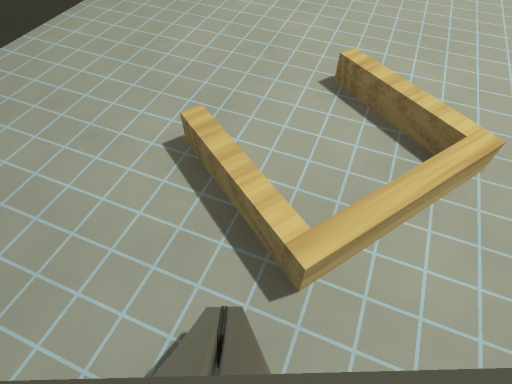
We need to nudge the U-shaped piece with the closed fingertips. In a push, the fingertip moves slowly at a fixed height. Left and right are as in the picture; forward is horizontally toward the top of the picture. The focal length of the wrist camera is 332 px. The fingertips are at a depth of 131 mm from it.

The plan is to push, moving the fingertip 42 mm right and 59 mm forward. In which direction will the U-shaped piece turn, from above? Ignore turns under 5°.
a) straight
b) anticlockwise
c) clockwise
a

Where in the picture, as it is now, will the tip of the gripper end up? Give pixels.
(313, 201)

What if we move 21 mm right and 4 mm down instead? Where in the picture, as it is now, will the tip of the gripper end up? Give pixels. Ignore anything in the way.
(276, 323)
